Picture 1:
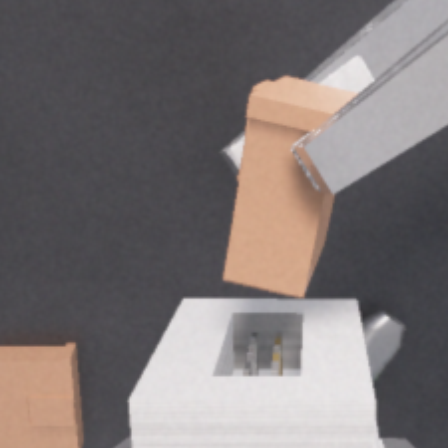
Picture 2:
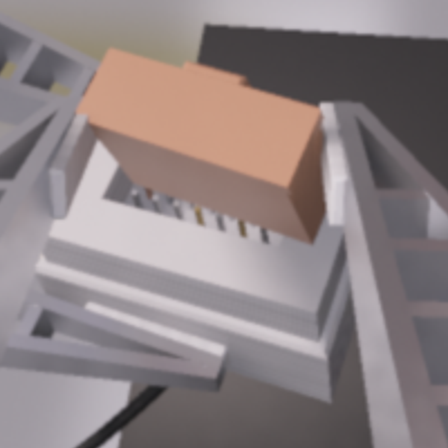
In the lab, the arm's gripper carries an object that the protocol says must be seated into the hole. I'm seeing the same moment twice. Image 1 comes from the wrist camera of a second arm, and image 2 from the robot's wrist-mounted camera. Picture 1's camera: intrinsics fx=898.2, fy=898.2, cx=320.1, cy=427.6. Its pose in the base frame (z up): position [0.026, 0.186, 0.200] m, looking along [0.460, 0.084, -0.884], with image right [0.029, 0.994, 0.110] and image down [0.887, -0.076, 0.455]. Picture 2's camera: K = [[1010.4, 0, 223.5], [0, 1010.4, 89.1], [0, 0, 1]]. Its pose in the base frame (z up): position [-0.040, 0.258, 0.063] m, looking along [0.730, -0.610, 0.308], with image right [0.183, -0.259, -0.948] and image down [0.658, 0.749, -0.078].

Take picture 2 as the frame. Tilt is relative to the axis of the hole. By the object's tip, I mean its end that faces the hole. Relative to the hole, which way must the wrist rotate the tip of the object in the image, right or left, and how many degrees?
Left, 9.2 degrees
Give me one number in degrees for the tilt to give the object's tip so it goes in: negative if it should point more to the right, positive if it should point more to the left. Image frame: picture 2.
+9.2°
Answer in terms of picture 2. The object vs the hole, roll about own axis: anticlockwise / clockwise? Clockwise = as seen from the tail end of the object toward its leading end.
clockwise
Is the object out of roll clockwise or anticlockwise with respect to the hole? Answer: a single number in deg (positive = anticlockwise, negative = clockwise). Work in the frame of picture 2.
-5.7
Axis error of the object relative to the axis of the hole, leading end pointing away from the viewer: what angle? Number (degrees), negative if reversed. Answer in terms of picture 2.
7.5
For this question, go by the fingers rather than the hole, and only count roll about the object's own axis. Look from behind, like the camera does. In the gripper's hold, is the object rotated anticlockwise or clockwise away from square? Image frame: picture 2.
It's rotated clockwise by 22.6 degrees.
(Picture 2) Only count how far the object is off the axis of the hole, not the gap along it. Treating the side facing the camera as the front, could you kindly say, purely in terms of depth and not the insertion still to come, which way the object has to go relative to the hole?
Toward the back
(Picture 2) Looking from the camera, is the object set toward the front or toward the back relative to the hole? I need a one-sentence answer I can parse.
It is set toward the front.
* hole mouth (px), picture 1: (262, 341)
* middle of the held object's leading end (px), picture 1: (278, 261)
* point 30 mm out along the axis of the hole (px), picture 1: (258, 52)
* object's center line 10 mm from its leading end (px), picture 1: (295, 175)
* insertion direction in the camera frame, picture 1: [-0.01, 0.93, 0.38]
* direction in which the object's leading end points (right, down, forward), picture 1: [-0.20, 0.88, 0.43]
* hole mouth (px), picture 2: (200, 193)
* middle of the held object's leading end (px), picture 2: (234, 182)
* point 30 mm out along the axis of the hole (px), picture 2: (162, 42)
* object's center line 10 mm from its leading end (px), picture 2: (213, 148)
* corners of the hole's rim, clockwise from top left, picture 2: (128, 144), (300, 187), (278, 246), (100, 198)
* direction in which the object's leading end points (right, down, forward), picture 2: [0.24, 0.47, 0.85]
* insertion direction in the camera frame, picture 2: [0.11, 0.61, 0.78]
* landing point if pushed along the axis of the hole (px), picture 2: (241, 215)
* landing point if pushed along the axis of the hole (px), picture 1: (279, 325)
